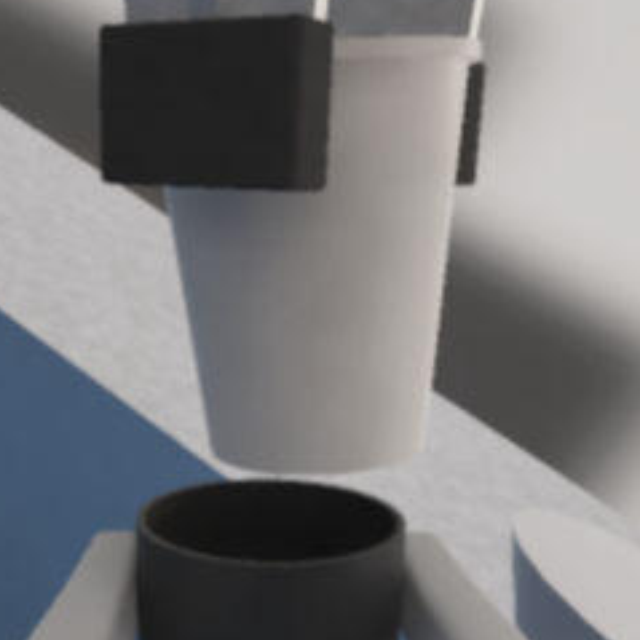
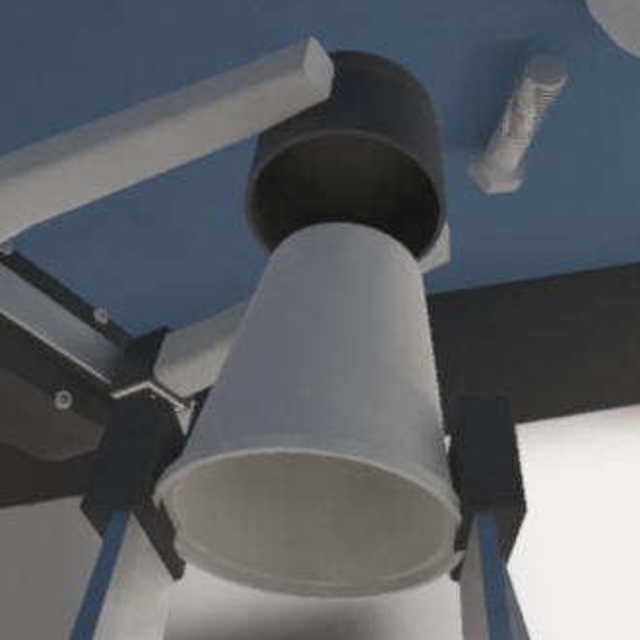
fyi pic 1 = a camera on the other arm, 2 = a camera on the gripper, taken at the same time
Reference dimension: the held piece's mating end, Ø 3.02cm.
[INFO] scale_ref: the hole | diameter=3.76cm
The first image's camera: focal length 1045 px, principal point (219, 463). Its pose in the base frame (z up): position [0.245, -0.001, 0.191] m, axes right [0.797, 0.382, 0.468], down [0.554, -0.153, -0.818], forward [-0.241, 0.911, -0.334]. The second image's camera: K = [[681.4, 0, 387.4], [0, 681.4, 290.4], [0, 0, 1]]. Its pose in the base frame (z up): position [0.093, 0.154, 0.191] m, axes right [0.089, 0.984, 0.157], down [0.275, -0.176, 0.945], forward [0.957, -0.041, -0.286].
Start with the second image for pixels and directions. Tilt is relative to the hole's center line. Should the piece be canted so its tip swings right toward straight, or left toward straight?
Left

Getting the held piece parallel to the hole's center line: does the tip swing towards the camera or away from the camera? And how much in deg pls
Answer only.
2 deg towards

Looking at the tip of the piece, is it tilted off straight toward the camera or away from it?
Away

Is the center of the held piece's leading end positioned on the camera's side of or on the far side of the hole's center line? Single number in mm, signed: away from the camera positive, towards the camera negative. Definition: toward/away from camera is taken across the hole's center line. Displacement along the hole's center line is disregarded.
7.1

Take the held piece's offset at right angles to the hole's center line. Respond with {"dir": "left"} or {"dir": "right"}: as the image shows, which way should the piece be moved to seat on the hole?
{"dir": "left"}

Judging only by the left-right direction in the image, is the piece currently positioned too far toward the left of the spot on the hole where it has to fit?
No

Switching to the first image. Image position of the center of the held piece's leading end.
(316, 443)

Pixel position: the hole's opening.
(270, 516)

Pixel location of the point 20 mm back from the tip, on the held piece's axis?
(311, 302)

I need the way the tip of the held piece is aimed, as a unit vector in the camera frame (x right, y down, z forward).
[0.06, 0.96, 0.29]

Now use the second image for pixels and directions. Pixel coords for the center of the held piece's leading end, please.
(344, 284)

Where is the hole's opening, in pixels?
(345, 215)

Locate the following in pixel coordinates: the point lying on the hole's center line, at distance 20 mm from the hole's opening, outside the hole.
(341, 287)

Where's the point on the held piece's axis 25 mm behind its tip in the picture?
(330, 386)

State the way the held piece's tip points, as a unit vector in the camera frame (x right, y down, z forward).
[0.05, -0.69, 0.72]

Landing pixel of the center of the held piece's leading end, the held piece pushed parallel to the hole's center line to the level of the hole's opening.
(347, 241)

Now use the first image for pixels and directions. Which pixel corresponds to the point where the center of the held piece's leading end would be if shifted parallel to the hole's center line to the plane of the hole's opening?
(313, 525)
